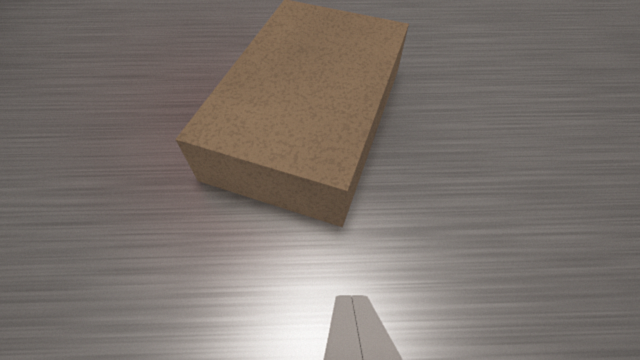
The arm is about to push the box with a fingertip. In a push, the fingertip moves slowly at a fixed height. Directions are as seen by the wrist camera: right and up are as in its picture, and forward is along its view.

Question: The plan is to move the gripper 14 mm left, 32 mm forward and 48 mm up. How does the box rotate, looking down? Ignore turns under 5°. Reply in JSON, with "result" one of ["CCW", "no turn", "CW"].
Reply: {"result": "no turn"}
